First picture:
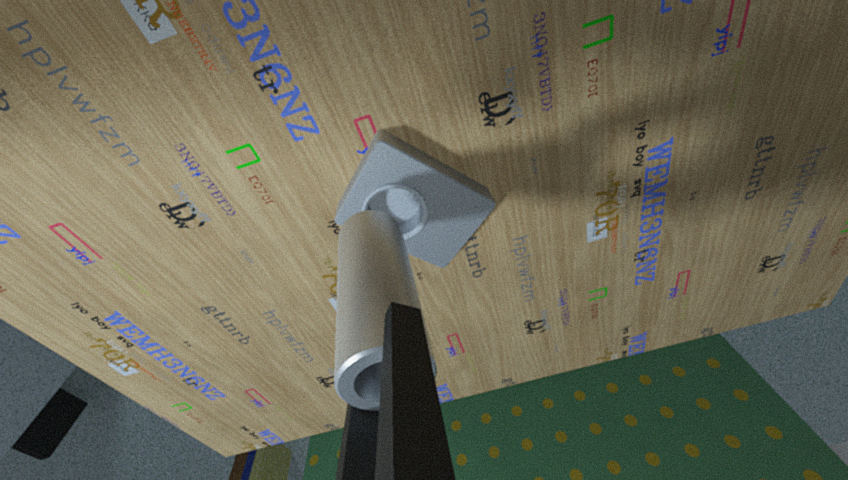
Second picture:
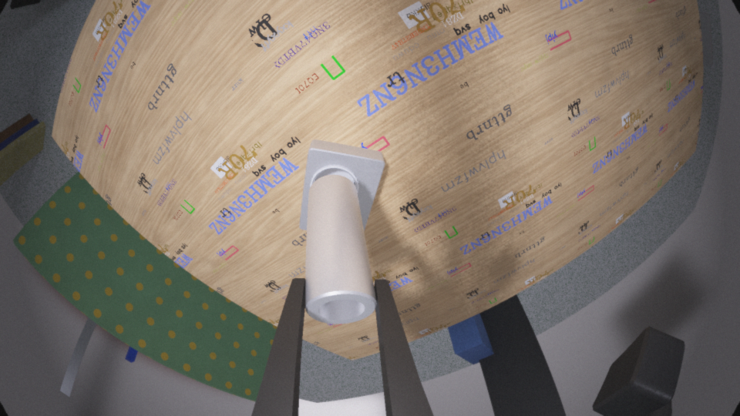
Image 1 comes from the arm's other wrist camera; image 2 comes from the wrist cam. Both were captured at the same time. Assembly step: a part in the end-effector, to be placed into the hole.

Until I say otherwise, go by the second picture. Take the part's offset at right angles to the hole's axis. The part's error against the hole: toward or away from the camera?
Toward
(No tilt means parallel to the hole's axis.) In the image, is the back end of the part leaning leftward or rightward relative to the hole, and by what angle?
Rightward, 5°
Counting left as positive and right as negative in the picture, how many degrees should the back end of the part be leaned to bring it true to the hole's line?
5°
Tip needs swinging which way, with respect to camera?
Away from the camera.
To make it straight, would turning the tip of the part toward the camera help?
No
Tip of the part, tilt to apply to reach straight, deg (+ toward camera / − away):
-4°
